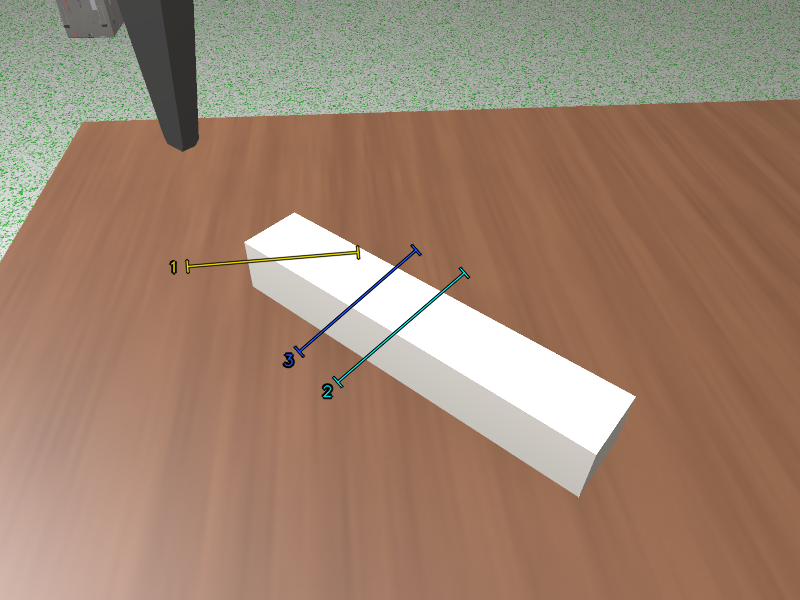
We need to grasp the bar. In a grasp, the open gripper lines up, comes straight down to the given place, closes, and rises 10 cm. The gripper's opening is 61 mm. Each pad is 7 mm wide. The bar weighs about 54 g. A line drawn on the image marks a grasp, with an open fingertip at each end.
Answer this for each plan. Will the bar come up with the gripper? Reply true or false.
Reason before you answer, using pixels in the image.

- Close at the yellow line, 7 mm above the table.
Open fingertips: (187, 266) and (358, 252)
Way in: clear.
The fingers overlap it by 13 mm from their tips.
They meet a corner or a slope.
That's too steep for friction to hold.
Answer: false
